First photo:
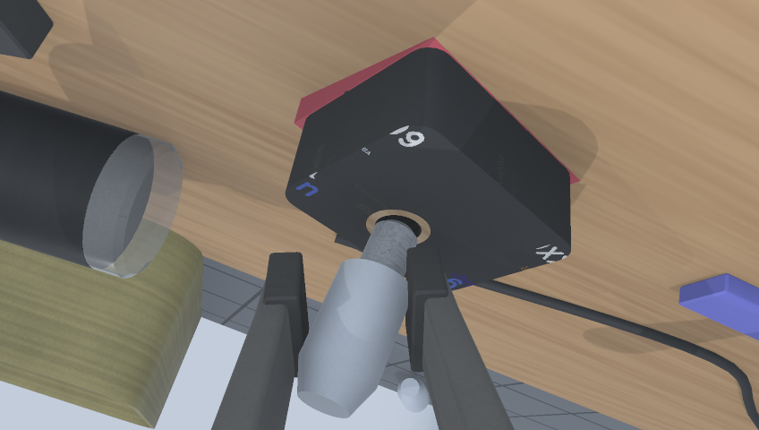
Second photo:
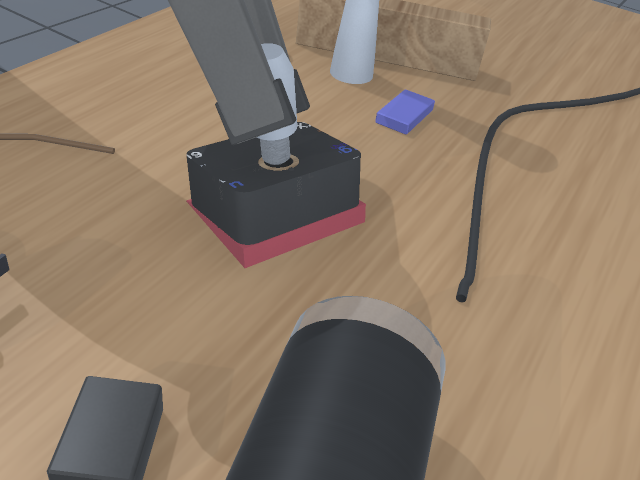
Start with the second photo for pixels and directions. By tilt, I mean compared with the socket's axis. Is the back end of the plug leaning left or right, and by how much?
Left, 3°

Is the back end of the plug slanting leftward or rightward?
It slants leftward.

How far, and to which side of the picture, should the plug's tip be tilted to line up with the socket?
3° to the left

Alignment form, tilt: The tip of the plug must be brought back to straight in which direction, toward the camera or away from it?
The tip must be brought back 12° toward the camera.

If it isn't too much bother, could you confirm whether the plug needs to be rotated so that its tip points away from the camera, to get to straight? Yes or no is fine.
No

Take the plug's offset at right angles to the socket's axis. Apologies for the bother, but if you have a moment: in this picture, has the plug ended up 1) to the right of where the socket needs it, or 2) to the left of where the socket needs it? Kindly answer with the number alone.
2

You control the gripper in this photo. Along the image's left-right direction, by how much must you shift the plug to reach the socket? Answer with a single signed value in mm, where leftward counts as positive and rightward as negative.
-0.8 mm
